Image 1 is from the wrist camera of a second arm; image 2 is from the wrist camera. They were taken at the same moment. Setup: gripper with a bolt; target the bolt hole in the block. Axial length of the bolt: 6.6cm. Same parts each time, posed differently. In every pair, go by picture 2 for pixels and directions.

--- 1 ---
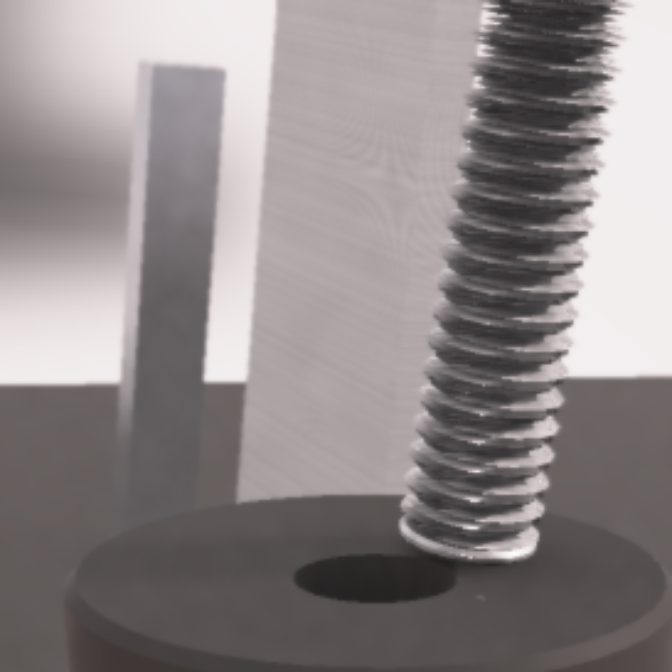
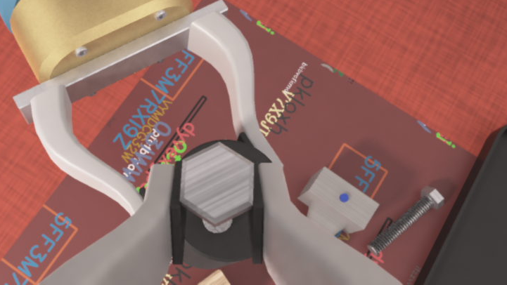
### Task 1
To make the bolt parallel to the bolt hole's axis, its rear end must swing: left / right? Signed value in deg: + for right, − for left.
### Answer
8.2
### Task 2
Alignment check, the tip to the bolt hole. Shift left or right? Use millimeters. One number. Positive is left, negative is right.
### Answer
-2

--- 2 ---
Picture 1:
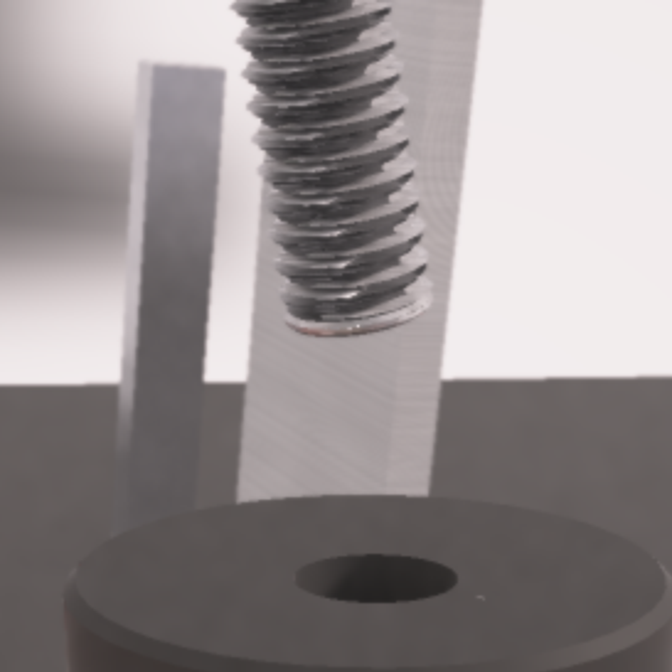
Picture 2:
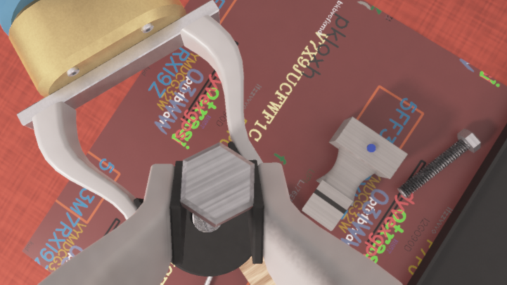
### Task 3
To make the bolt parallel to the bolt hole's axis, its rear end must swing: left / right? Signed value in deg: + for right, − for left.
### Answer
-2.9
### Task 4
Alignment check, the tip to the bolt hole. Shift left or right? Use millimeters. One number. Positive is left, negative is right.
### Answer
1

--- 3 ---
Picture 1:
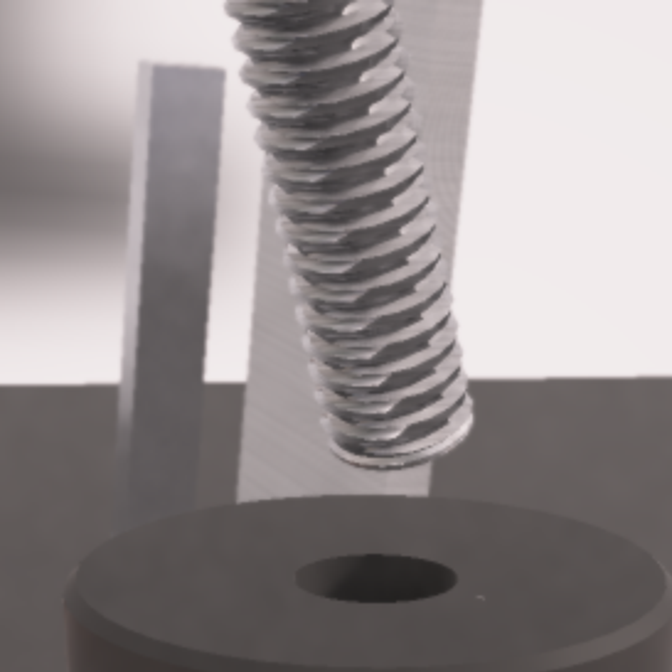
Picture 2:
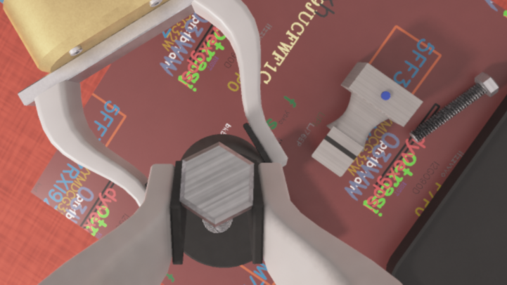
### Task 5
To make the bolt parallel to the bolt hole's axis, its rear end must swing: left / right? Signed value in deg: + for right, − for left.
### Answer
0.1
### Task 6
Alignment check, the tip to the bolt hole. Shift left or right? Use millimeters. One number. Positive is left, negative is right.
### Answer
-1

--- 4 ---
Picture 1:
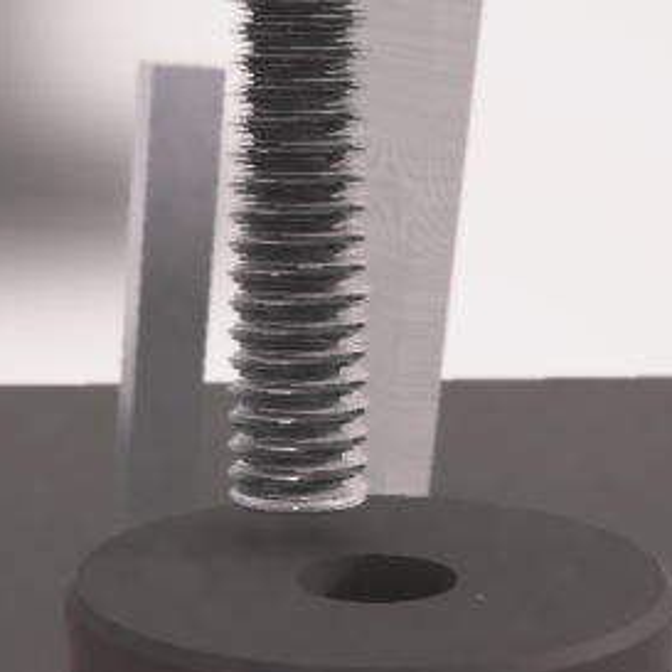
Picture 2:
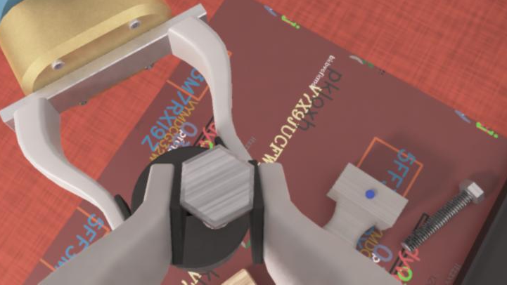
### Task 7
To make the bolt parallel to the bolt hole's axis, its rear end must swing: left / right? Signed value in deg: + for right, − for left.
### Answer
-0.5
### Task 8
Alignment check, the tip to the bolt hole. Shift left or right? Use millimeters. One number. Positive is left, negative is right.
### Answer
9

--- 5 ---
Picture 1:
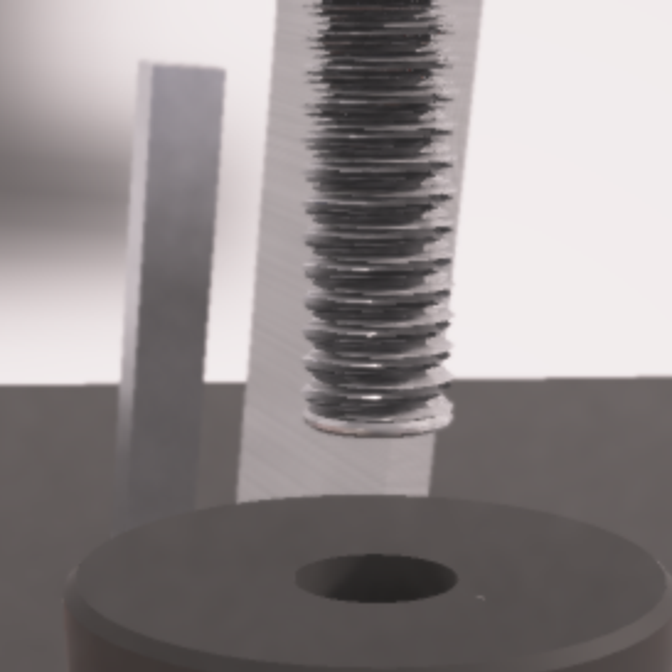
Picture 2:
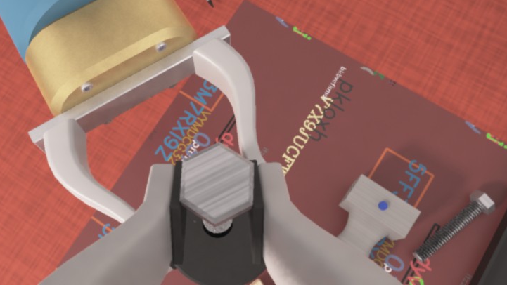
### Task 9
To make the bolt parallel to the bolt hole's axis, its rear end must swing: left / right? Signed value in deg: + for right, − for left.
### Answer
0.0
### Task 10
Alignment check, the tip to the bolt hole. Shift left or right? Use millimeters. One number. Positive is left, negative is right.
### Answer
0
